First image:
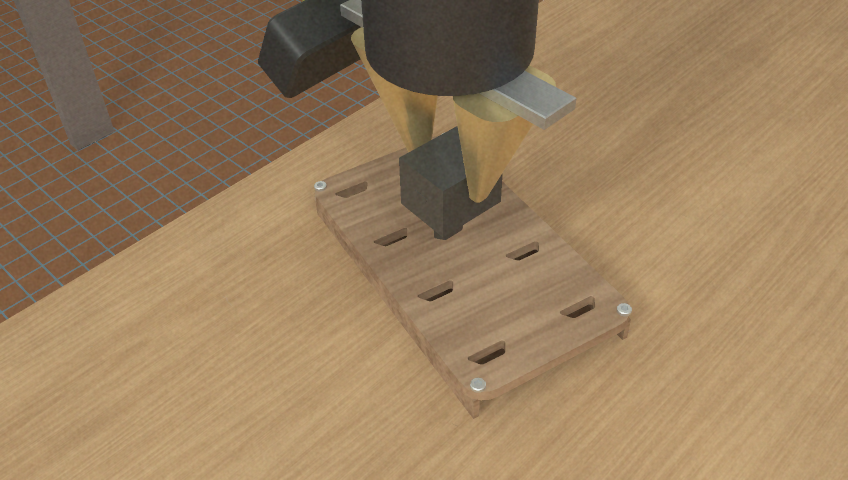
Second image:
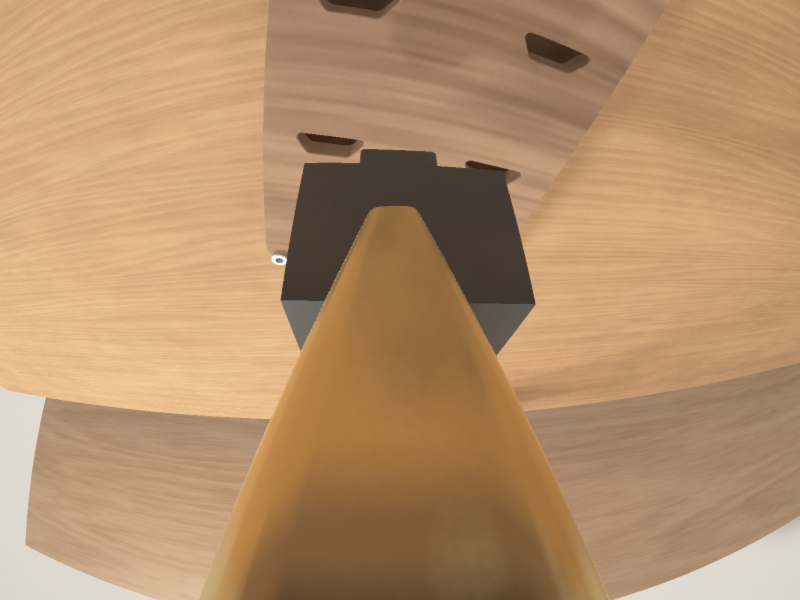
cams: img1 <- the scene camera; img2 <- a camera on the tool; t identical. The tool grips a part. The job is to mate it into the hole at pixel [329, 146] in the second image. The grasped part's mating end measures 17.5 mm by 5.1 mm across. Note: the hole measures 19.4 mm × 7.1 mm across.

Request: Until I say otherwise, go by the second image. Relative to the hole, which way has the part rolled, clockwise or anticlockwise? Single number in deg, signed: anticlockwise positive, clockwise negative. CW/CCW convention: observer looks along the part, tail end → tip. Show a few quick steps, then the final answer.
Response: Across its tip, its midline runs from (363, 156) to (431, 159)
Matched to the hole, that would run from (364, 152) to (430, 163)
So it's rolled about 9° anticlockwise
Answer: 9
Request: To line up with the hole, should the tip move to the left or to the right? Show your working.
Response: Tip at (397, 157), hole at (329, 146)
Gap along the axis ≈ 19.3 mm
Pushed straight in, it lands at (396, 114)
Its miss has a component of 64.0 px to the right
Scale that way ≈ 3.58 px/mm
Offset = 64.0 / 3.58 = 17.9 mm
Answer: left
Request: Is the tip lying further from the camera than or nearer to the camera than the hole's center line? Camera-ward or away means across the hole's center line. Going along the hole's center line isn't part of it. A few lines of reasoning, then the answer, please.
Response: The second image: tip at (397, 157), hole at (329, 146)
The first image: tip at (450, 232), hole at (437, 291)
Let g be the gap along the axis, d the offset away from the second image's camera, and s the offset to the right in the second image
s ≈ 17.9 mm
In the second image it looks 0.2 mm out along the axis: 0.61 g + 0.79 d - 0.1 s = 0.2
In the first image it looks 28.2 mm out along the axis: 0.68 g - 0.59 d + 0.44 s = 28.2
Solving: g = 19.2 mm, d = -12.3 mm
Answer: nearer
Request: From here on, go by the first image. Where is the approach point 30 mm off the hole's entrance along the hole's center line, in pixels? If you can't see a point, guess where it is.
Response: (436, 246)
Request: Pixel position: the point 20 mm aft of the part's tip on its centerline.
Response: (450, 201)
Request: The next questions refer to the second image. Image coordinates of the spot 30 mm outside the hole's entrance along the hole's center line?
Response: (318, 221)
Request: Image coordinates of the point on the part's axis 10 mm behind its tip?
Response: (398, 186)
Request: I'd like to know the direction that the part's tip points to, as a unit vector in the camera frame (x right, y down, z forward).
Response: [-0.02, -0.87, 0.49]
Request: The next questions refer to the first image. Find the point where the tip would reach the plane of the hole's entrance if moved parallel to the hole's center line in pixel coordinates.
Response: (451, 260)
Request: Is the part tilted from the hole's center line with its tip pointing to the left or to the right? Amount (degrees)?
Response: 1 degree left
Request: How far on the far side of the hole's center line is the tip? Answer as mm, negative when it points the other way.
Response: 20.6
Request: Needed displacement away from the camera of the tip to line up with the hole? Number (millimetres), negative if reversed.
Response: -20.6
